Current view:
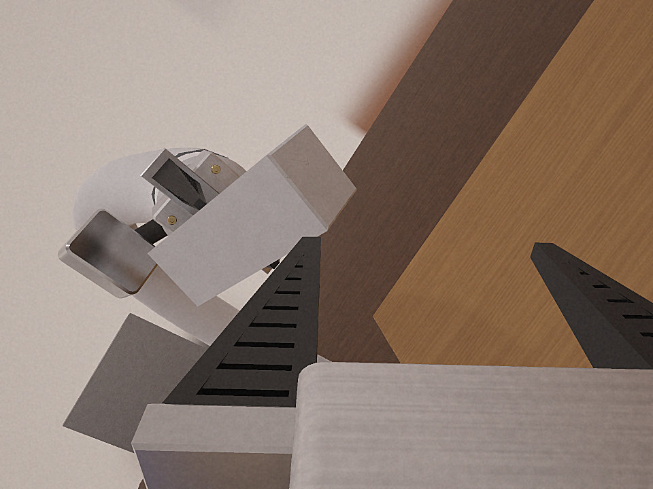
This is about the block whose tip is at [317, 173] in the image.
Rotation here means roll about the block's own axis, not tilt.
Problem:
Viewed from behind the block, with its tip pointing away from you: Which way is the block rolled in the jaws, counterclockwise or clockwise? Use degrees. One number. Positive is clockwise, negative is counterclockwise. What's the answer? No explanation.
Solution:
-15.2

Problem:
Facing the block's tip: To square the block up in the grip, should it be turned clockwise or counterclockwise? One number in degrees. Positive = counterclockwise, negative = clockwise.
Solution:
15.2

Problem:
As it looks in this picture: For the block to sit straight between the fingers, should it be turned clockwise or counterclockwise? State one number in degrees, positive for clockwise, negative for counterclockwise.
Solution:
-15.2
